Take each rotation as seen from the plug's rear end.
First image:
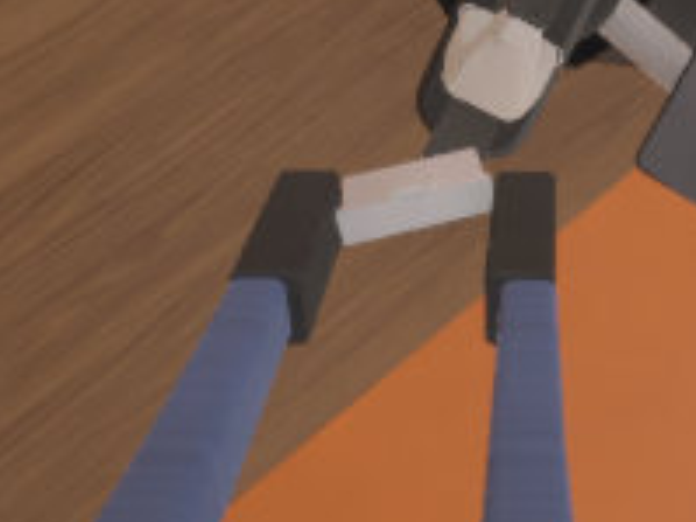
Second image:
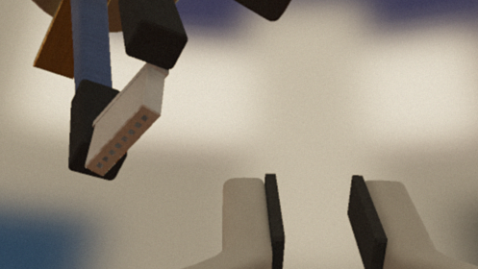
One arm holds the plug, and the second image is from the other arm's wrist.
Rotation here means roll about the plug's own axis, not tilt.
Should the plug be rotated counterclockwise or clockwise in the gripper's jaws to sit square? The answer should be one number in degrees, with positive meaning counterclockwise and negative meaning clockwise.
-11
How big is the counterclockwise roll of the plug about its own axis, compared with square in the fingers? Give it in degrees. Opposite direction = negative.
11
